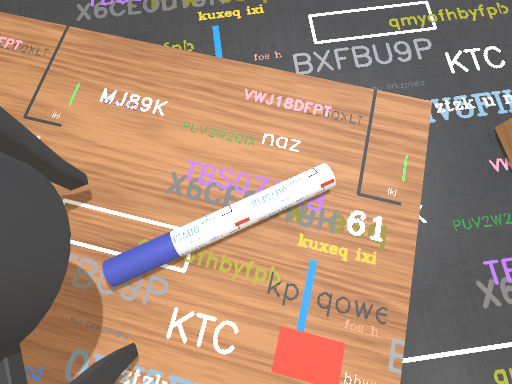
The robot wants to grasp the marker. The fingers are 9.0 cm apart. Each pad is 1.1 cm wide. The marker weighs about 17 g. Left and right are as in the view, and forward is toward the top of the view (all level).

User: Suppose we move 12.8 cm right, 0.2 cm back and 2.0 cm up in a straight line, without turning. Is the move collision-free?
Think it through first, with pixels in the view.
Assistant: Path of the gripper's tip: (100, 262) to (350, 265)
Height above the table: 1.9 cm to 3.9 cm
Nothing is in the way.
Answer: Yes
